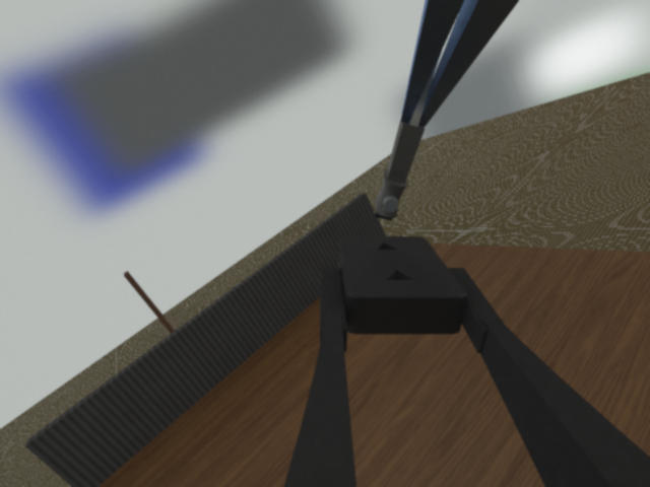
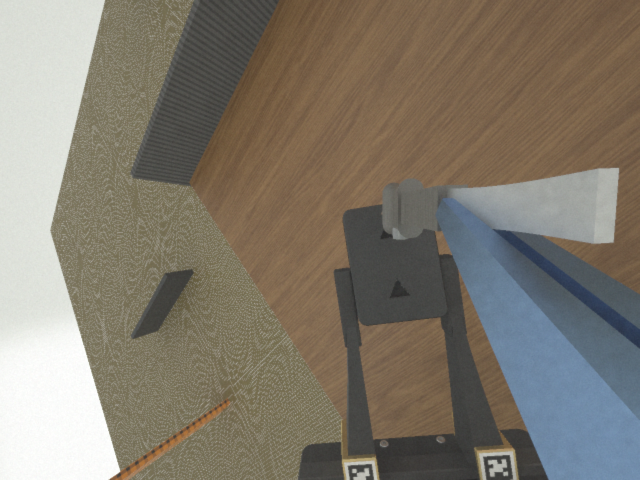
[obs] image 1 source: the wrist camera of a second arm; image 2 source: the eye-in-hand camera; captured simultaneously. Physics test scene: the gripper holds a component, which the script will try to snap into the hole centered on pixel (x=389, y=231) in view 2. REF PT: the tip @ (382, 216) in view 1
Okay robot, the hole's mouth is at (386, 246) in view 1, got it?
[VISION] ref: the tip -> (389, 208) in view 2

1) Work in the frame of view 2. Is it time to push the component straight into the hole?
No. Swing the component's tail end 12° to the left and 7° toward the top of the picture, pivoting on its tip. Roll it 6° anticlockwise, as seen from its tail end. Move the component 2.3 mm to the right and 10.1 mm toward the bottom of the picture. Then push it straight in.
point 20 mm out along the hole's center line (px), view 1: (389, 205)
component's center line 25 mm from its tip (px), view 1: (398, 167)
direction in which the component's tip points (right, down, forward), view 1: [-0.19, 0.84, 0.51]
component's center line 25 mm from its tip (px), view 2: (417, 208)
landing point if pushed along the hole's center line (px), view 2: (384, 211)
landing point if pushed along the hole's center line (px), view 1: (381, 238)

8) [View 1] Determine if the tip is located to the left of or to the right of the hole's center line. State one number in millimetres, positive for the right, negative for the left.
-2.7

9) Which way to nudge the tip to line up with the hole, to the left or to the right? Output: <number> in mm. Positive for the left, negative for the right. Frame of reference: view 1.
-2.7
